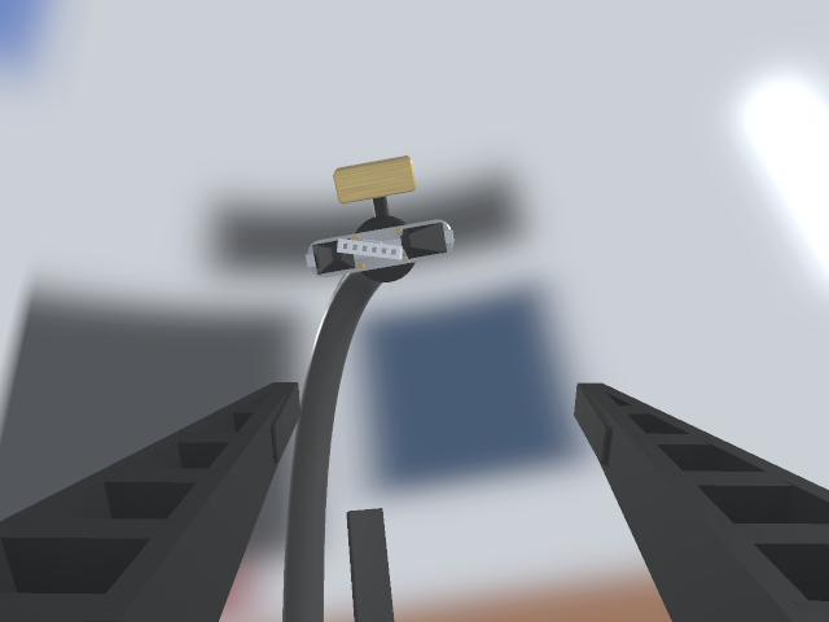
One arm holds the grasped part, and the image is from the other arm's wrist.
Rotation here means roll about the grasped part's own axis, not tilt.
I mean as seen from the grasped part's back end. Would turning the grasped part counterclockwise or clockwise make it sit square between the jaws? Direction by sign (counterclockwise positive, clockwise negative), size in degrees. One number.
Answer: -17
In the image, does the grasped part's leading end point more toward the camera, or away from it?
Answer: Toward
